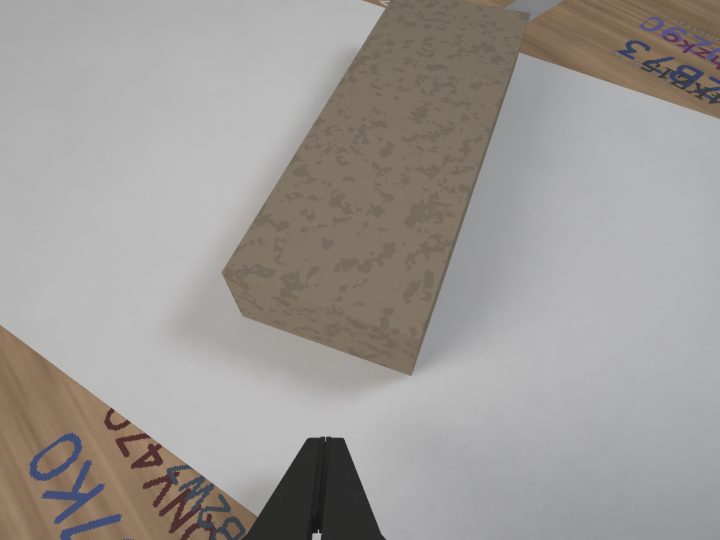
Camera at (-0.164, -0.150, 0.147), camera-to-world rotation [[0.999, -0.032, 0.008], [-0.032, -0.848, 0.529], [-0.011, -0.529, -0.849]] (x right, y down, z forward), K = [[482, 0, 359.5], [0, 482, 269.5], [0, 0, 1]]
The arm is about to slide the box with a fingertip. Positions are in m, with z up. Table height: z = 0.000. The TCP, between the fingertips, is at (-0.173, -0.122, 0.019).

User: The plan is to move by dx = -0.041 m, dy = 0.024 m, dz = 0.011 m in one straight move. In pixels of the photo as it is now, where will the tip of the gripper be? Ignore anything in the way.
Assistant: (167, 342)

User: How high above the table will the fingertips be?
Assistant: 0.030 m

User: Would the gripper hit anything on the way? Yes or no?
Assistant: No

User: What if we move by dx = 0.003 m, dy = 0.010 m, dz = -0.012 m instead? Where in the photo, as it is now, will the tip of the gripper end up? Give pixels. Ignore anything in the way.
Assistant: (340, 415)

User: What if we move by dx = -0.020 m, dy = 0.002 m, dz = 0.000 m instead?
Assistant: (247, 437)

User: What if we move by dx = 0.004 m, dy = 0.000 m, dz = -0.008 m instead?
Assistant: (341, 450)

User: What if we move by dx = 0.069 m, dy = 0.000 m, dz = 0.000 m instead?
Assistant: (596, 434)
